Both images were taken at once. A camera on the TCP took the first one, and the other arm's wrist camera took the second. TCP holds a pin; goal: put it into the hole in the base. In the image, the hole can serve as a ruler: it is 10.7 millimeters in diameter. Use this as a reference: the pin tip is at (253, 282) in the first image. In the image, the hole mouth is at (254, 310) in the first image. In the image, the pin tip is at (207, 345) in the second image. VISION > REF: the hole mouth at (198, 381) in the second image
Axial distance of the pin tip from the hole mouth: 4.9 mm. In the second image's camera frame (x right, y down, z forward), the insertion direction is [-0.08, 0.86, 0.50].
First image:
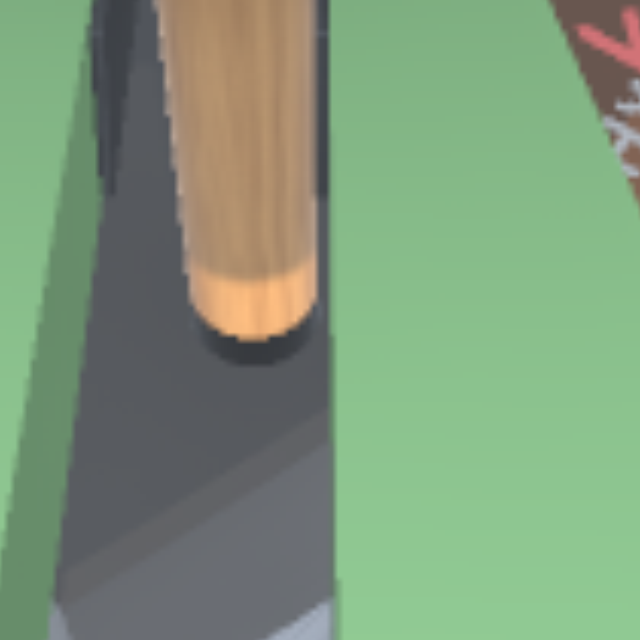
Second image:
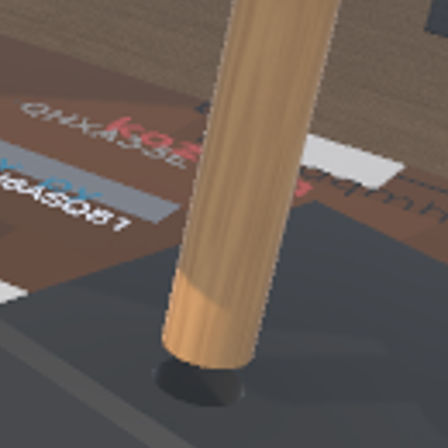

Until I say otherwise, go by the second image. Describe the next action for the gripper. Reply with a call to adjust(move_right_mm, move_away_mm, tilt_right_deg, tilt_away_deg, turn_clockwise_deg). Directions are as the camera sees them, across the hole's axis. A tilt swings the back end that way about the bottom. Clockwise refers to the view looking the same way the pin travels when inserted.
adjust(0.0, 0.0, 0, 0, 0)
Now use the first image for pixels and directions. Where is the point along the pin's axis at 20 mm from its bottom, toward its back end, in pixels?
(245, 154)
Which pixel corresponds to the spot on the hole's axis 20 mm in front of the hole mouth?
(249, 189)
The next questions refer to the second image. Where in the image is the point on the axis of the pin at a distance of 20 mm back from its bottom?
(244, 186)
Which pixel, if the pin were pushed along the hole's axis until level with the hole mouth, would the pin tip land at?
(199, 381)
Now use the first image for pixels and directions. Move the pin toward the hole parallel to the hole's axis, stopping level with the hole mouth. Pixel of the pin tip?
(254, 309)
